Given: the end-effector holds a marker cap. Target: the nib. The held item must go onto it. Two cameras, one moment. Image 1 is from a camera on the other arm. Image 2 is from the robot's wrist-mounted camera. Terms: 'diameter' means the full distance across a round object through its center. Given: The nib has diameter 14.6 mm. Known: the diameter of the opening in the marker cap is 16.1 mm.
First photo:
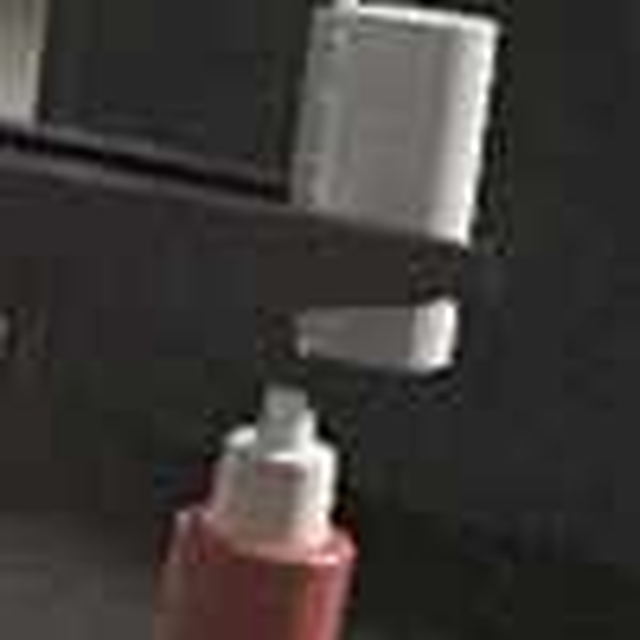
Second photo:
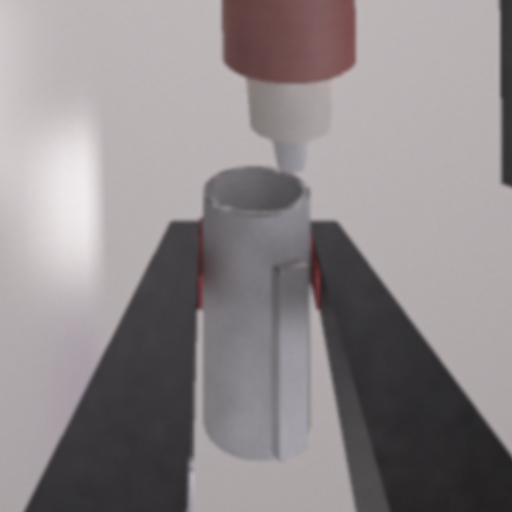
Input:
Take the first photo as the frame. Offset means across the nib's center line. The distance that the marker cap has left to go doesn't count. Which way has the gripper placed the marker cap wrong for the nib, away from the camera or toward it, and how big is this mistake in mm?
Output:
Toward the camera, 3.3 mm.
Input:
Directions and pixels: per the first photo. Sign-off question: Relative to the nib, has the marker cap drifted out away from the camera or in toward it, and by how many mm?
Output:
In toward the camera, 3.3 mm
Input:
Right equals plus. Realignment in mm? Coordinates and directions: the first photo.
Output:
-8.6 mm
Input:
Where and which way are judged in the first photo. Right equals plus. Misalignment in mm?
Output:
8.6 mm
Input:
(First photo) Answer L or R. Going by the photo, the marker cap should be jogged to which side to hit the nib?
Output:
L
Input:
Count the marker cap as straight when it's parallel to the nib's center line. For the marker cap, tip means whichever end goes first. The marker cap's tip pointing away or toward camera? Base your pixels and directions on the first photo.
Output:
away
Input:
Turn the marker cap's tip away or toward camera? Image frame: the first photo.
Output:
toward
